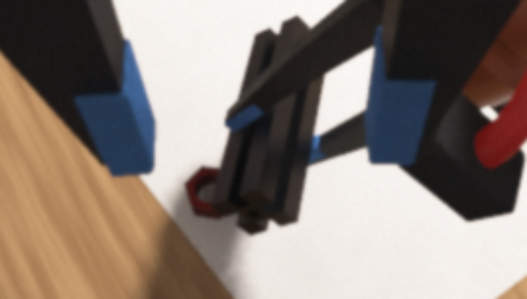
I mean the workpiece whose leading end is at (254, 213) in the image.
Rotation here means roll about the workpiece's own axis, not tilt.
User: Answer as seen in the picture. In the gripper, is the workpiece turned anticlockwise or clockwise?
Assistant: clockwise
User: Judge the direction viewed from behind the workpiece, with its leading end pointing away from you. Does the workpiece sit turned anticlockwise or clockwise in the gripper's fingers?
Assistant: anticlockwise
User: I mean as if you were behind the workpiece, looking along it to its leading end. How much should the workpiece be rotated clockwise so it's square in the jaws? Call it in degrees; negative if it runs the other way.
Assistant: 10
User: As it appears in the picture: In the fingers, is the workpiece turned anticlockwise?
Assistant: no
